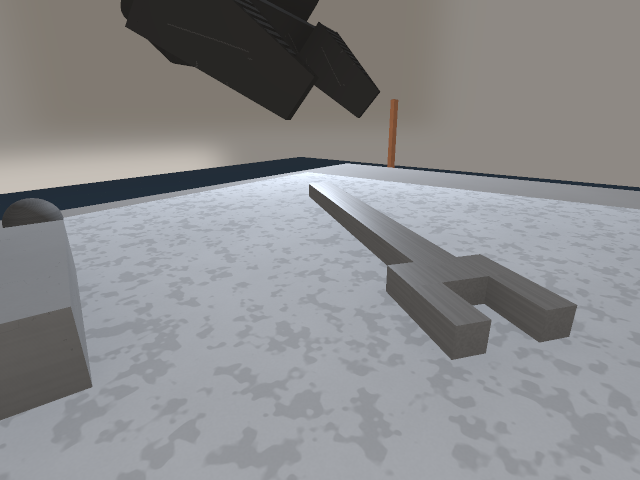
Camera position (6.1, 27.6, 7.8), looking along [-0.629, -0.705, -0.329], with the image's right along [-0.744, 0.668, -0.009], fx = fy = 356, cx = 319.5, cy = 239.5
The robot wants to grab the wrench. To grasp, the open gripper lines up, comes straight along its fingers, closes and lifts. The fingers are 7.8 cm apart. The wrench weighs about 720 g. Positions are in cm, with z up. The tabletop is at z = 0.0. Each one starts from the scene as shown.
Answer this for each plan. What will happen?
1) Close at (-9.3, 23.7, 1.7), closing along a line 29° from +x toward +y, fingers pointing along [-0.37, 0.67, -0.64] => It slips out of the fingers as they lift.
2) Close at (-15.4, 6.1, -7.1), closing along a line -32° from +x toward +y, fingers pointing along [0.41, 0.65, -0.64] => A finger hits the table on the way in.
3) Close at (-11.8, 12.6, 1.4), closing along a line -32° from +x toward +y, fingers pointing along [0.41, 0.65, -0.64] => It's held firmly, and lifts cleanly.
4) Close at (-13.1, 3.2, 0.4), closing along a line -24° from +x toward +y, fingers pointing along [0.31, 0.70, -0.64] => A finger hits the wrench on the way in.
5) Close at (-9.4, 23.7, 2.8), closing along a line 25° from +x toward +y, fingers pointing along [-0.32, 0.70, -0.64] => The fingers miss it, and close on air.
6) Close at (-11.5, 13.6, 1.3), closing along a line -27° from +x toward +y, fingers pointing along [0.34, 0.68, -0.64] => It's held firmly, and lifts cleanly.
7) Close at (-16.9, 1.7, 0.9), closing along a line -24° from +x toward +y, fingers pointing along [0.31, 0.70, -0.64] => It swings in the fingers, since they grip too far from its center of mass.
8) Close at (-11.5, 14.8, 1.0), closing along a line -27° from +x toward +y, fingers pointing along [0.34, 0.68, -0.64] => It's held firmly, and lifts cleanly.
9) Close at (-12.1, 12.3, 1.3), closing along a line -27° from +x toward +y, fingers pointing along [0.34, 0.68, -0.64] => It's held firmly, and lifts cleanly.
